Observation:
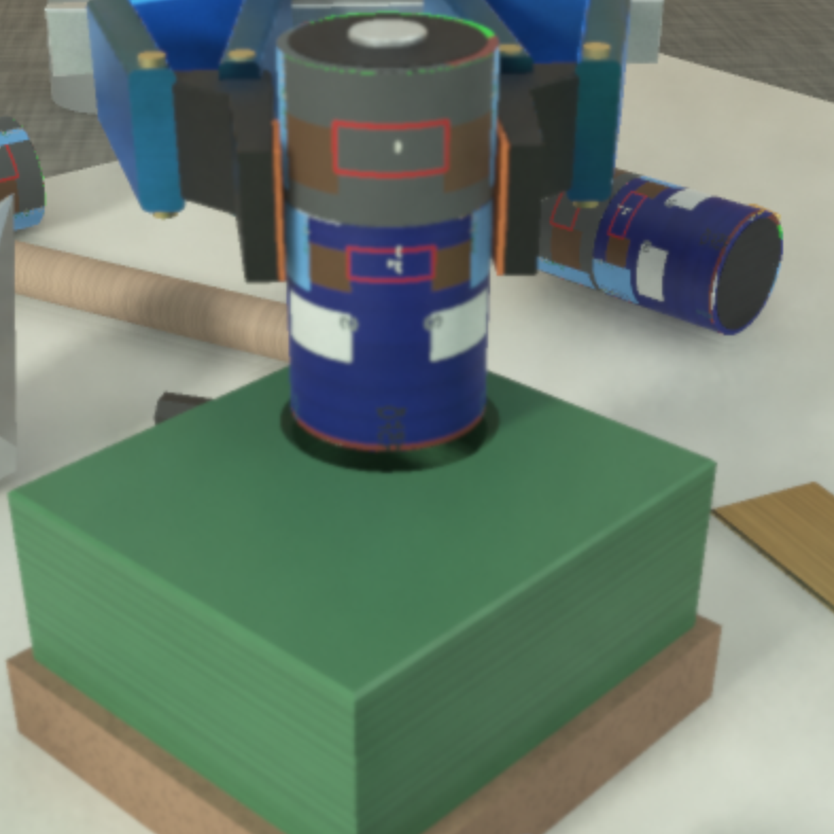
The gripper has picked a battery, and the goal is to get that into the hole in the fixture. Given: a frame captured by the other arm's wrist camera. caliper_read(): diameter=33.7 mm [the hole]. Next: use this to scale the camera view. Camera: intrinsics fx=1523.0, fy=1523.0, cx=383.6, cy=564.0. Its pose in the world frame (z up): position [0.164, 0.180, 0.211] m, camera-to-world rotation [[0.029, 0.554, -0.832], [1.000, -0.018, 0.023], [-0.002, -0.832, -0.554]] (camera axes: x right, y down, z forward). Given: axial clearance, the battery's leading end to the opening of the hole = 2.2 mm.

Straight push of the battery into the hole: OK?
Yes. It's lined up and straight, so guide it straight in.

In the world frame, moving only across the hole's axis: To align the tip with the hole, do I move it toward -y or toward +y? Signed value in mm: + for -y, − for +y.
-0.3

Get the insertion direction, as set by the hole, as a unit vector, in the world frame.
[0.00, 0.00, -1.00]

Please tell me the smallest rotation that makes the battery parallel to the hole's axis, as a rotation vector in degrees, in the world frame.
[0, 0, 0]
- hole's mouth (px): (389, 417)
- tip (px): (388, 405)
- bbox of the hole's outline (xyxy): [292, 373, 487, 466]
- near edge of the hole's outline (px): (389, 466)
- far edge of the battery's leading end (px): (388, 362)
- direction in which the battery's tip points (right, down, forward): [0.00, 0.83, 0.55]
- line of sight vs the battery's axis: 62 deg
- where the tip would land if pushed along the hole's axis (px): (388, 416)
